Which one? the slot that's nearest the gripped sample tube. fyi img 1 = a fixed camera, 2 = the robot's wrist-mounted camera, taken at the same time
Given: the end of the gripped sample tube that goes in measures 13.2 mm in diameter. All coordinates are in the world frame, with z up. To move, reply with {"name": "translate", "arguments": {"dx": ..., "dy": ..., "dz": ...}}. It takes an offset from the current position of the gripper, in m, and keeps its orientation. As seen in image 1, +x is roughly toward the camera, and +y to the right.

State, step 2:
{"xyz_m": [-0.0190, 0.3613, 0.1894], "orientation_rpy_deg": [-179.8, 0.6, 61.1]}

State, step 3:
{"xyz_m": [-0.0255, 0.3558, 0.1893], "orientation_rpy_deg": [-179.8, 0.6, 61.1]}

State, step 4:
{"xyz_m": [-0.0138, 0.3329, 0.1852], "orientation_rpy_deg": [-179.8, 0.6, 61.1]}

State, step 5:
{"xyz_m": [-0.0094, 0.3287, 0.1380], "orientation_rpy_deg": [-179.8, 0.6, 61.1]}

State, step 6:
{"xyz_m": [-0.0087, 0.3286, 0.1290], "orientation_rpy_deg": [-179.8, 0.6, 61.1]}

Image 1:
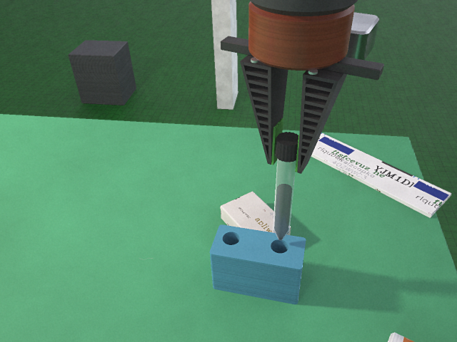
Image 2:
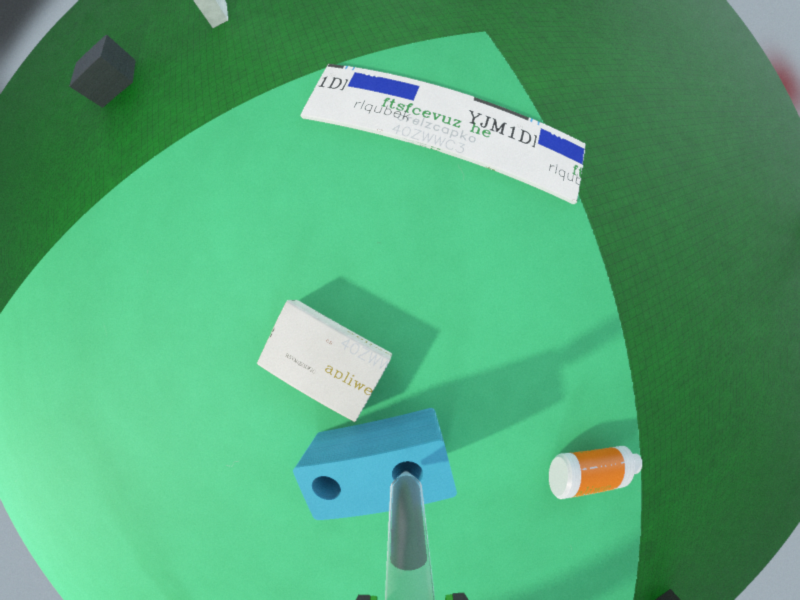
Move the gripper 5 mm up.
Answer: {"name": "translate", "arguments": {"dx": 0.0000, "dy": 0.0000, "dz": 0.0050}}

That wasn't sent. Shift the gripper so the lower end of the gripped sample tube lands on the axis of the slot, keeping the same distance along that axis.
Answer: {"name": "translate", "arguments": {"dx": 0.0031, "dy": -0.0007, "dz": 0.0000}}
